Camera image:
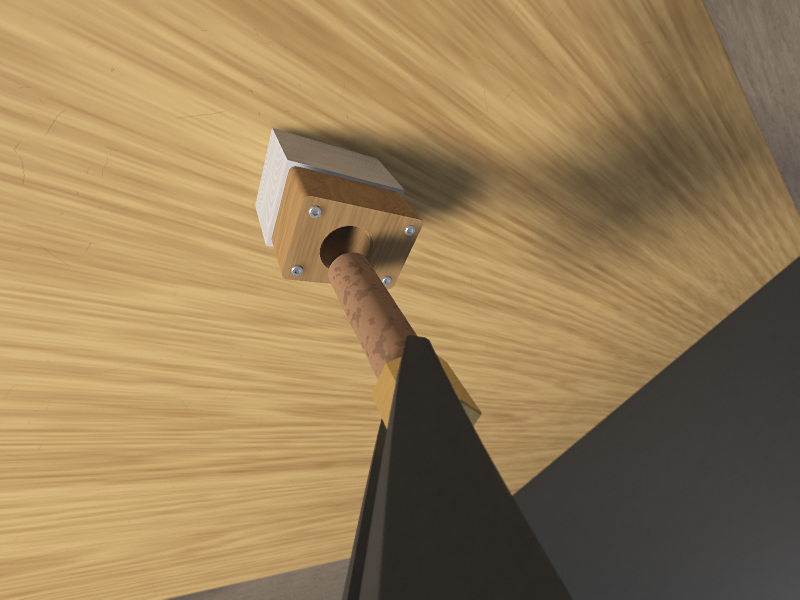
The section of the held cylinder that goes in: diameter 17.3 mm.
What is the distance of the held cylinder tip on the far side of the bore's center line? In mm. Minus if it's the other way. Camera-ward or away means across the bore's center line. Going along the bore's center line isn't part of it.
1
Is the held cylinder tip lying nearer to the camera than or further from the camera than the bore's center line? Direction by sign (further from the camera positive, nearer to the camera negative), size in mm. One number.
1
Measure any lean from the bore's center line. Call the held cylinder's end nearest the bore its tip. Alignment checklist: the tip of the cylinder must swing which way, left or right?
right
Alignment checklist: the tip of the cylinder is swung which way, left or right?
left
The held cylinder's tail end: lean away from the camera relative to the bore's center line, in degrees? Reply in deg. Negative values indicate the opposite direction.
-2
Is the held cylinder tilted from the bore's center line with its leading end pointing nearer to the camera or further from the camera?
Further
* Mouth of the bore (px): [346, 249]
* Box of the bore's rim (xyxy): [322, 227, 370, 270]
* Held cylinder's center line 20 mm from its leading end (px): [365, 300]
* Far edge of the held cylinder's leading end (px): [356, 286]
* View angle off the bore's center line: 37°
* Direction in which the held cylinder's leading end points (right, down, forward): [-0.38, -0.60, 0.71]
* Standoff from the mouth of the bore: 12 mm
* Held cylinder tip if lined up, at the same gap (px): [355, 265]
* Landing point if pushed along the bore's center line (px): [341, 255]
